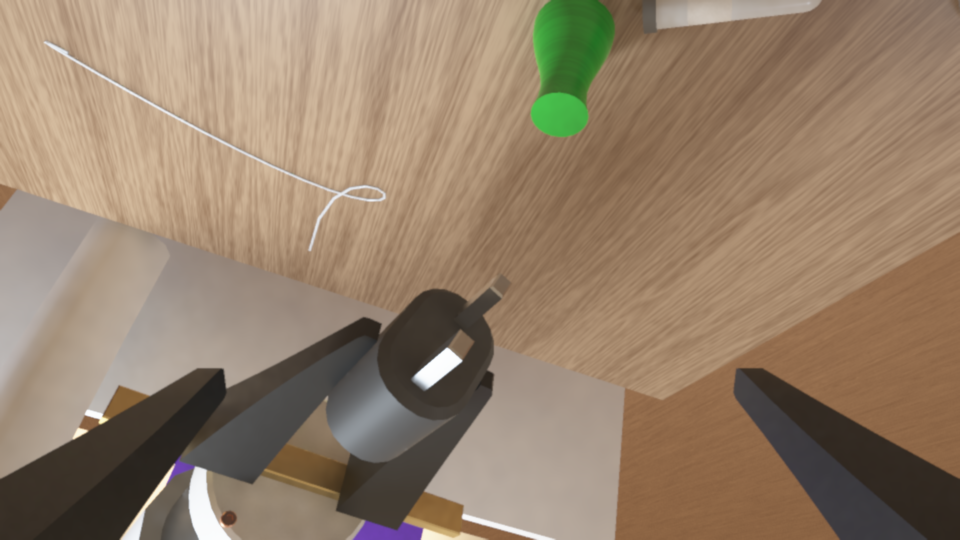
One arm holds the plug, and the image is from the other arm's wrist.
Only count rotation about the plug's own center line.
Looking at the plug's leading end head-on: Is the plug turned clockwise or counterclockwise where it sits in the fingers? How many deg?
clockwise, 21°
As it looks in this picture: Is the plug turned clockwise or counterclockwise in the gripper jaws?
clockwise
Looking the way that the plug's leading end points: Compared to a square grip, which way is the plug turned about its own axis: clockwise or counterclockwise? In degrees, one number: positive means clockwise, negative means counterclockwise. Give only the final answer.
-21
